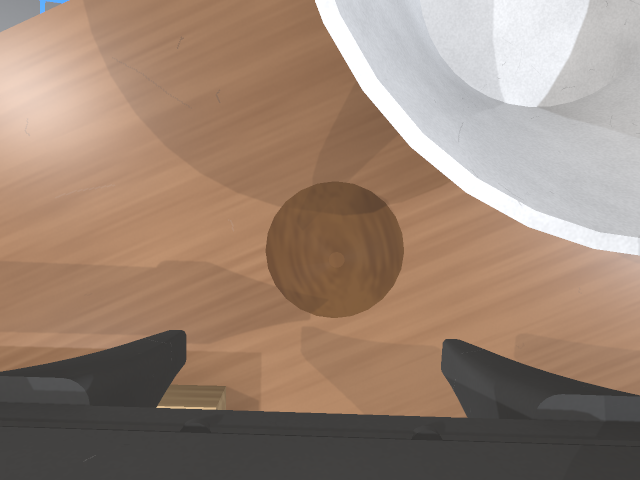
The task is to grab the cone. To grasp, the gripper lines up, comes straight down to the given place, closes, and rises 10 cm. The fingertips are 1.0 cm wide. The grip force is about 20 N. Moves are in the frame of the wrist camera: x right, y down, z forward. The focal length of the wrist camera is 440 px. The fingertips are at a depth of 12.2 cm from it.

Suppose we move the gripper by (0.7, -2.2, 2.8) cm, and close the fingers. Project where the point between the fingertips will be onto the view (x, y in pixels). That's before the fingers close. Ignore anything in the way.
(336, 264)

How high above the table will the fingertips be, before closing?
1.1 cm

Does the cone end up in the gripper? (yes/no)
no
